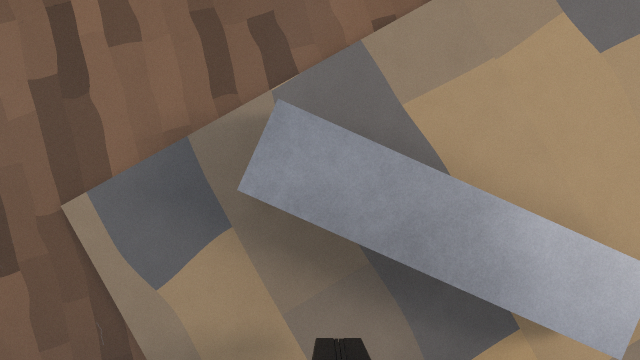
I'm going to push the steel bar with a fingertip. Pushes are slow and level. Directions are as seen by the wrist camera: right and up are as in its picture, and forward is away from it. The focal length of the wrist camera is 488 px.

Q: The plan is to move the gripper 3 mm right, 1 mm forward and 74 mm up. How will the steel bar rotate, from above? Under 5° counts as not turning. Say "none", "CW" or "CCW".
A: CW
